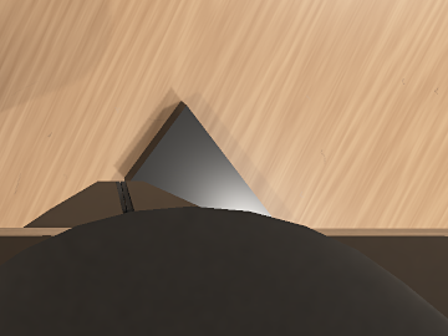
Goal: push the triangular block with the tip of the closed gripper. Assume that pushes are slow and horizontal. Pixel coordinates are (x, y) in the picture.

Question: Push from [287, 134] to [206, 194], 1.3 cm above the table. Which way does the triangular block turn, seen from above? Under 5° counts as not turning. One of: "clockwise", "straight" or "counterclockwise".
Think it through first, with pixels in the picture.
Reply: In the picture, it goes mostly left.
The center of mass is at [198, 174].
The push's line passes below the center of mass.
Pushing left, below the center of mass, turns it clockwise.
Answer: clockwise
